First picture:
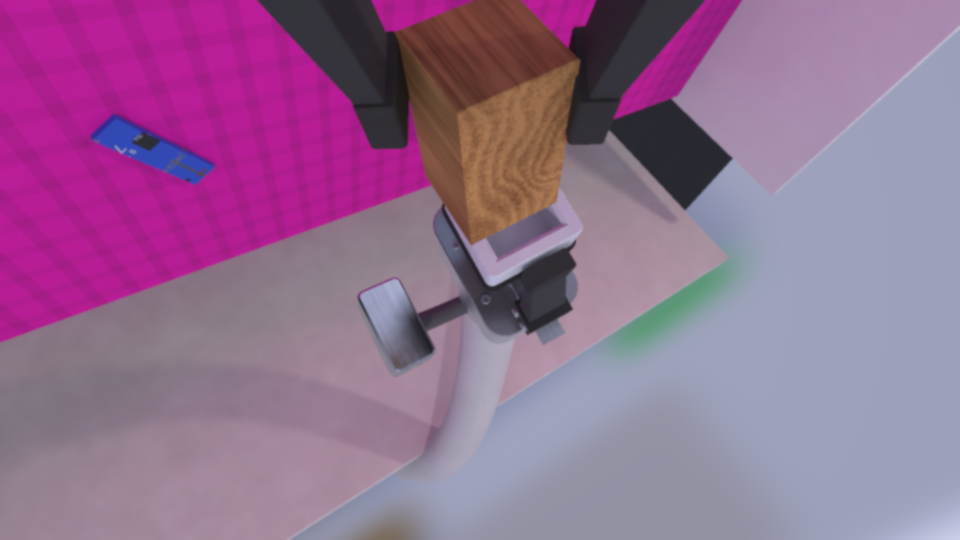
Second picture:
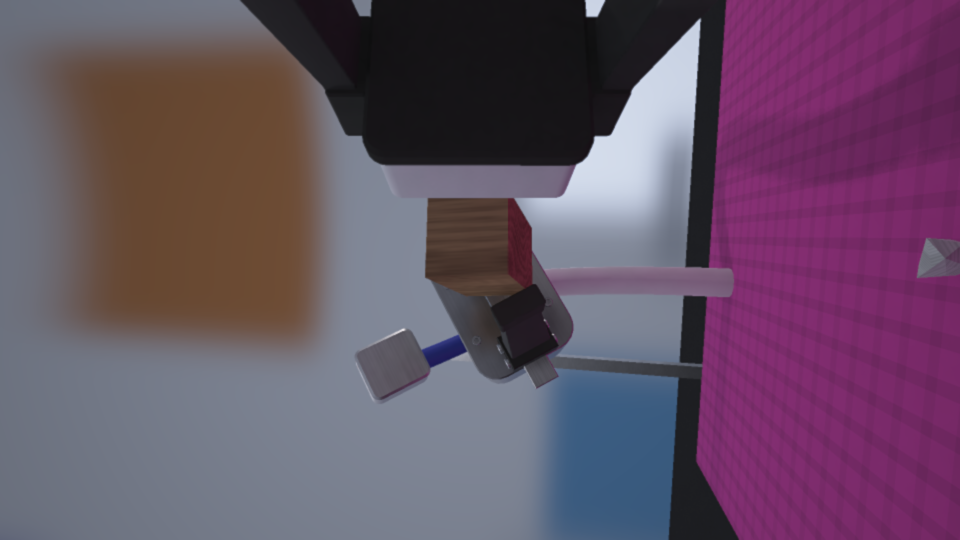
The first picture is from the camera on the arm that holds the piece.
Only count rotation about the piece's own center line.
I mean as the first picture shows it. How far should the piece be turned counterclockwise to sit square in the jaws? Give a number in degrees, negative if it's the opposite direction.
-29
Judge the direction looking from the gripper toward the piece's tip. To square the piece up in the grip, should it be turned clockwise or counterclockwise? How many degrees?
Clockwise, 29 degrees
